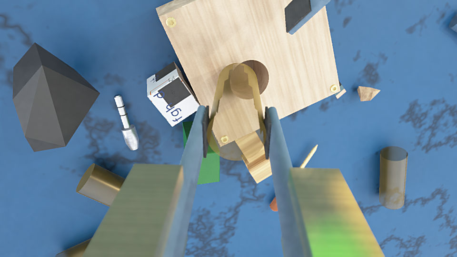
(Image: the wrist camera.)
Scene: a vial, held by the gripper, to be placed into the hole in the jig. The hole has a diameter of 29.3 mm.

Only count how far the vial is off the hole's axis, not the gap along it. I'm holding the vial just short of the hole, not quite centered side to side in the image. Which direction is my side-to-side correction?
Rightward.

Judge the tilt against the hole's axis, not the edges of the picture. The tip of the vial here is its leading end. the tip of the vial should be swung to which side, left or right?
left
